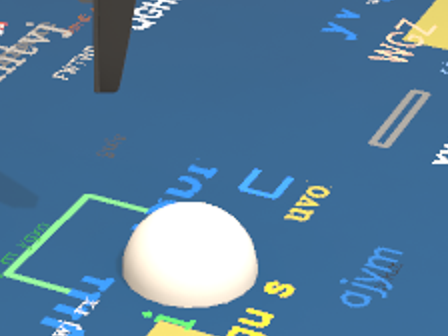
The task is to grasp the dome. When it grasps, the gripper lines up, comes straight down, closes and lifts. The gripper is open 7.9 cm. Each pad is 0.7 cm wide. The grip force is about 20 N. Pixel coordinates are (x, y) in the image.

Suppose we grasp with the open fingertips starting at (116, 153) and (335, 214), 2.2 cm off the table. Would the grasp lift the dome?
No
